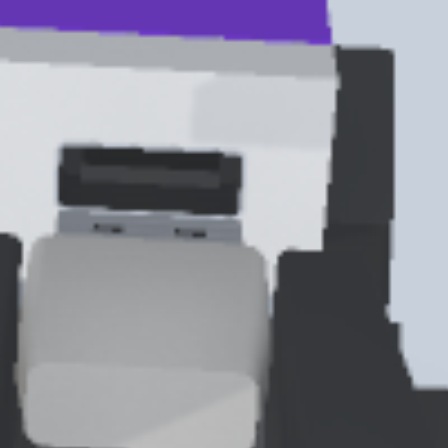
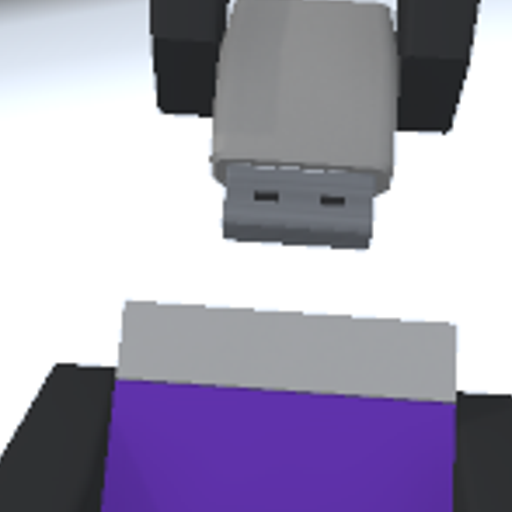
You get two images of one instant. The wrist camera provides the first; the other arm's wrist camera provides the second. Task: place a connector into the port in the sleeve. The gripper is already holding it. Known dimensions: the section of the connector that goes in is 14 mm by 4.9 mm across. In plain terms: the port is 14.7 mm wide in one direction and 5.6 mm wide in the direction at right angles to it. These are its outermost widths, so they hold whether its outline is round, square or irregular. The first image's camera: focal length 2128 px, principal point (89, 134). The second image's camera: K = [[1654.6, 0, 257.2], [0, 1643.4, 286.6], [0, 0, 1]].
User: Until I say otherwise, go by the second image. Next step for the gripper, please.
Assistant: It's lined up and straight, so slide it straight in.

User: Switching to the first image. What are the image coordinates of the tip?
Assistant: (148, 241)

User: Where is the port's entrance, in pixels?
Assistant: (149, 180)

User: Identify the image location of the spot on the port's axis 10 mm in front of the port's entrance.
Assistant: (147, 238)

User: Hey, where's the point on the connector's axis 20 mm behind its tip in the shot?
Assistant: (142, 380)

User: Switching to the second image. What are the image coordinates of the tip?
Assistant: (296, 237)

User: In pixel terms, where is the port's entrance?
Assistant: (287, 346)

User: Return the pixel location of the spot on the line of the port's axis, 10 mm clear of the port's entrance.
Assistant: (294, 245)

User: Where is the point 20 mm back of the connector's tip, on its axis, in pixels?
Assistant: (310, 48)

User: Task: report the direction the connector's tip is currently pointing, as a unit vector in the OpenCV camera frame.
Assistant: [-0.07, 0.94, -0.34]

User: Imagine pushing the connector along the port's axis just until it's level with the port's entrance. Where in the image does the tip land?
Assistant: (288, 347)

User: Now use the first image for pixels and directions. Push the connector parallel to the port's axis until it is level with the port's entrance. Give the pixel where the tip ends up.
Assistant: (151, 178)
